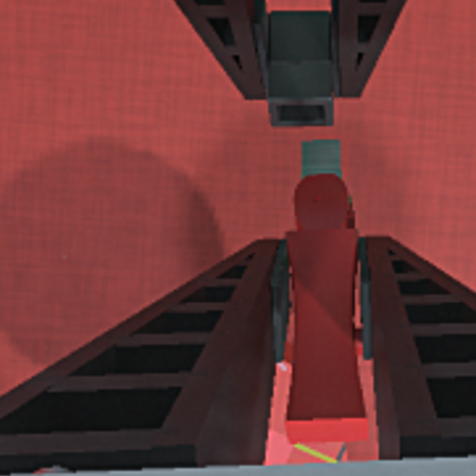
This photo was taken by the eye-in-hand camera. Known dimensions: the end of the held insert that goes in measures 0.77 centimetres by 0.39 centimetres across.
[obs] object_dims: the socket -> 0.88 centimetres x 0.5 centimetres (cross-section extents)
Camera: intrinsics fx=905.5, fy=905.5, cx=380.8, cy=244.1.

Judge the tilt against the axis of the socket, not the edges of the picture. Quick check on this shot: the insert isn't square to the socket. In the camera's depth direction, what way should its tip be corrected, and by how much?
Toward the camera, 3°
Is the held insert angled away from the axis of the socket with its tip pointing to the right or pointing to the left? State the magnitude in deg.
0°
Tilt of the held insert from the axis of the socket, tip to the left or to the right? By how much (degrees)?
0°
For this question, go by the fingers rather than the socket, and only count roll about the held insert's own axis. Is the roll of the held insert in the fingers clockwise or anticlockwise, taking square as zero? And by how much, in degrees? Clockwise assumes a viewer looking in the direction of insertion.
0°
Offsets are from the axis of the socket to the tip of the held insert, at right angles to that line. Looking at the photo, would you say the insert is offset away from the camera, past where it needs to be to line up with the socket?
Yes
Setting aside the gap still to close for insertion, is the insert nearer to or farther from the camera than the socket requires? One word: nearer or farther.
farther
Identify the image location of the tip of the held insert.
(320, 145)
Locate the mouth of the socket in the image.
(301, 114)
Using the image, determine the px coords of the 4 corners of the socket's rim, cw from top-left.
(278, 106), (323, 105), (324, 121), (279, 122)
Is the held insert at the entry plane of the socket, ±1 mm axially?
no
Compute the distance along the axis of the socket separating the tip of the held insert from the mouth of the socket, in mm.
5 mm
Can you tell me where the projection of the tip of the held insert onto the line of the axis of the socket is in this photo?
(301, 136)
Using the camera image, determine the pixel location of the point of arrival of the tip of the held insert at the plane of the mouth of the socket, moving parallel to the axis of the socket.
(320, 123)
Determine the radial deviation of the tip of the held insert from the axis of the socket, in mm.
5 mm
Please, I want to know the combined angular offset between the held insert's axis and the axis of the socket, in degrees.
3°
